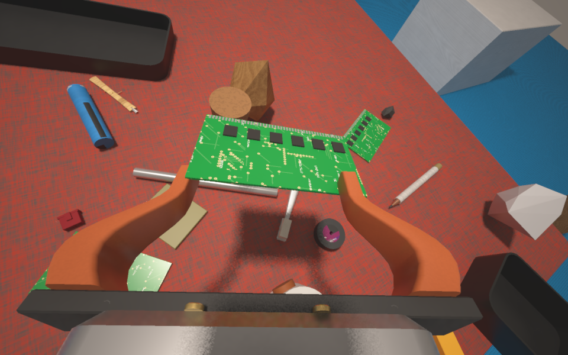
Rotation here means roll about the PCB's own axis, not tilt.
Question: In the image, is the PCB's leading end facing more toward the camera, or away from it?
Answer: Away
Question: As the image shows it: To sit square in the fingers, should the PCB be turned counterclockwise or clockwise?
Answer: Counterclockwise
